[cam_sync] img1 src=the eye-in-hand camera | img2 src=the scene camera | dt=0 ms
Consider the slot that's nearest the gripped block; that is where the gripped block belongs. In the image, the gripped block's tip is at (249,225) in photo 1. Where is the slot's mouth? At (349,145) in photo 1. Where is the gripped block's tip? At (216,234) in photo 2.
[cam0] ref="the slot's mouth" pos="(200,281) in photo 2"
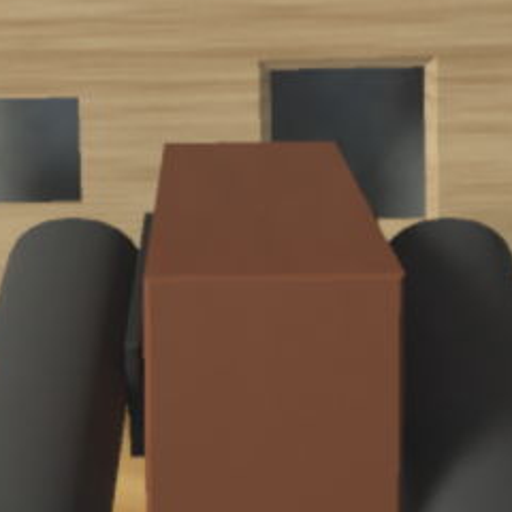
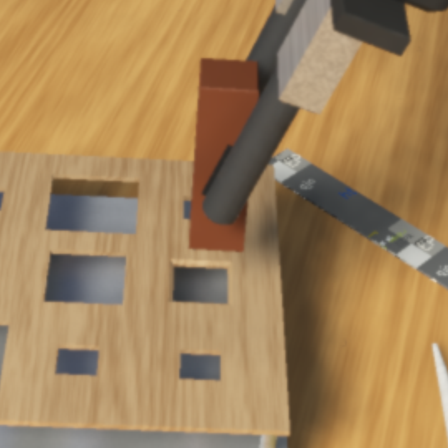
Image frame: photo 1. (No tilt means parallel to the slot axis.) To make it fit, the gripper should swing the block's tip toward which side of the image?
Right

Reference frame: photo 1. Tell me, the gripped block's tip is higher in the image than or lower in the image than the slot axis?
lower

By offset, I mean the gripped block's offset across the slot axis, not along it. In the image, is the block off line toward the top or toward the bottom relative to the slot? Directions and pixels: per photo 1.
Toward the bottom

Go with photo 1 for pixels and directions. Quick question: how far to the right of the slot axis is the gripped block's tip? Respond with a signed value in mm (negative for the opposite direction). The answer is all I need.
-11.7

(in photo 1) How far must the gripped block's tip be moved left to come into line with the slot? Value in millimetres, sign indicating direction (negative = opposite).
-11.7
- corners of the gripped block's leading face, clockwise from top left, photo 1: (164,142), (333,141), (333,307), (165,309)
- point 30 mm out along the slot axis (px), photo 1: (360,189)
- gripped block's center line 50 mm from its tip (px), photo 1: (268,357)
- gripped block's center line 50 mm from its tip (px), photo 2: (226,105)
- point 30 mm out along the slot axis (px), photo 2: (206,215)
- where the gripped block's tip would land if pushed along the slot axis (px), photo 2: (210,305)
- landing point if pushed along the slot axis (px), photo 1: (254,173)
